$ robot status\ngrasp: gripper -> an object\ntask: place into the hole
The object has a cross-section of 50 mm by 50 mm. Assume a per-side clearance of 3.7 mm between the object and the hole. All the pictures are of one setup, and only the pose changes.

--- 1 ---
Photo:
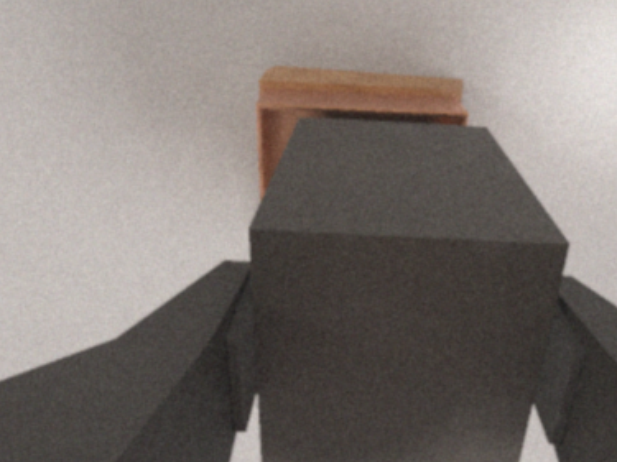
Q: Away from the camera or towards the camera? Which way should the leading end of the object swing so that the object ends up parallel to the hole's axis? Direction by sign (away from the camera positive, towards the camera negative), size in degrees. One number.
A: 0
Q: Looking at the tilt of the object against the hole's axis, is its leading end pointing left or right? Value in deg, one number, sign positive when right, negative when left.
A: 2
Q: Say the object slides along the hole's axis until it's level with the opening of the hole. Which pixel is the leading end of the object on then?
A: x=385, y=200

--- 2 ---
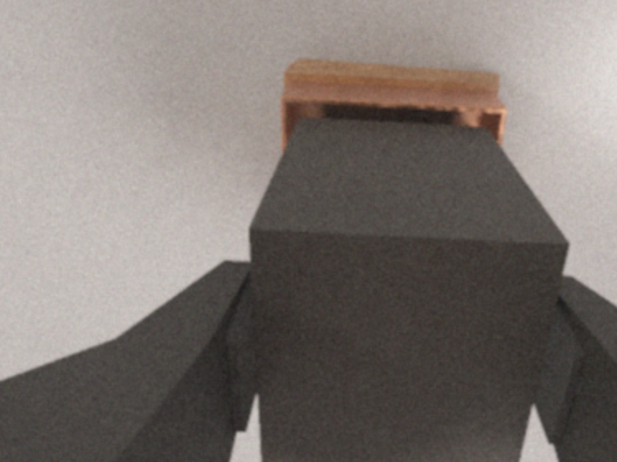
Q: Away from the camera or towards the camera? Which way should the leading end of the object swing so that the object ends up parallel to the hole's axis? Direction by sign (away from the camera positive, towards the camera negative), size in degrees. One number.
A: 0
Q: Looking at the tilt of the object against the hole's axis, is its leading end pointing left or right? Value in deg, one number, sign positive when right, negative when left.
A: 0
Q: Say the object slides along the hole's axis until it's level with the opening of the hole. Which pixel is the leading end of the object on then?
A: x=387, y=212

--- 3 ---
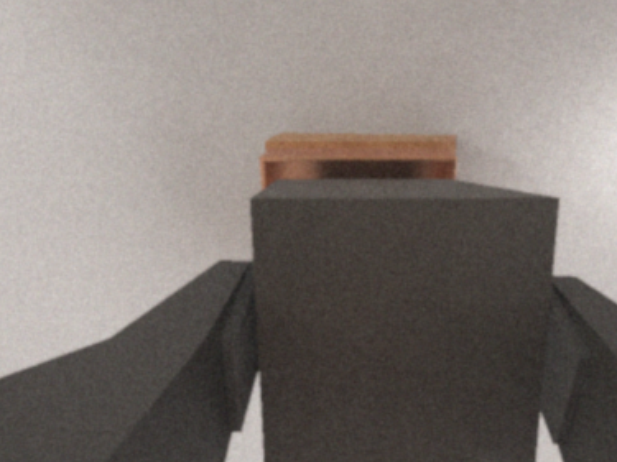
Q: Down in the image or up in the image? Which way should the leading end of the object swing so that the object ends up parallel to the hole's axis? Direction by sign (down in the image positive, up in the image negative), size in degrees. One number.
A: -7
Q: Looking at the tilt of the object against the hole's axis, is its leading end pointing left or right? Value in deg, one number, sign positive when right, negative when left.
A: -5
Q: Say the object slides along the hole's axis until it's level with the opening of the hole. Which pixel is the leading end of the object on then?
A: x=366, y=251
